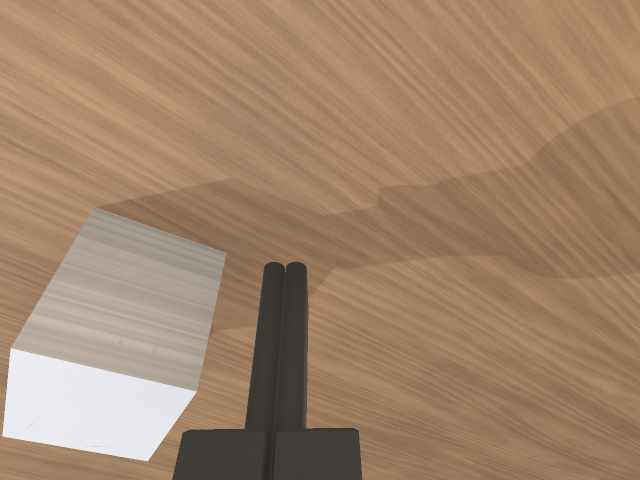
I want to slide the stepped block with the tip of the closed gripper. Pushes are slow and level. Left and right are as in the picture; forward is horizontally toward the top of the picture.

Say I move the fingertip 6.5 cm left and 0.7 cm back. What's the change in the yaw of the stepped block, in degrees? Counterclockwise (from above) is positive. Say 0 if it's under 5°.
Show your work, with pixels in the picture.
The push goes from (287, 285) to (80, 301).
In the picture, it goes mostly left.
The center of mass is at (114, 357). Projected to the push's height, it's at (118, 347).
The push's line passes above the center of mass.
Pushing left, above the center of mass, turns it counterclockwise.
Answer: 30
